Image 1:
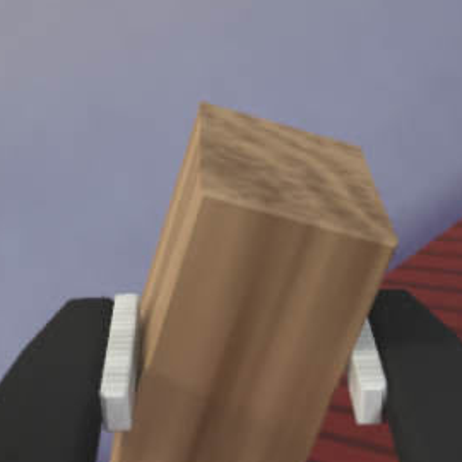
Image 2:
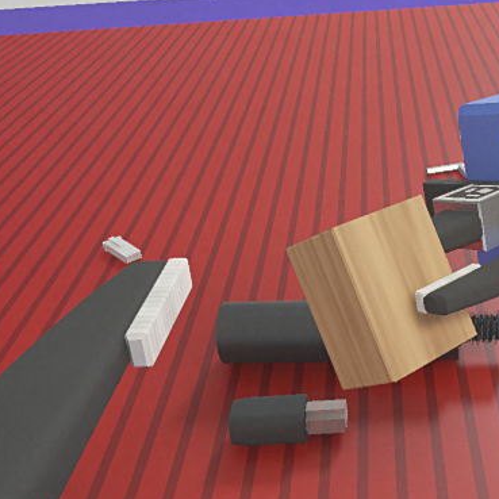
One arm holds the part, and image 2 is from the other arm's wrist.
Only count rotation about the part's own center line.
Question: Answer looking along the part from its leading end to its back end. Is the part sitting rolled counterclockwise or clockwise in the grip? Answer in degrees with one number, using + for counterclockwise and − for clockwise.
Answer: 18
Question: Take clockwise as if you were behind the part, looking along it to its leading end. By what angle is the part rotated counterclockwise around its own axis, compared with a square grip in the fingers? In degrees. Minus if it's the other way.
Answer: -18
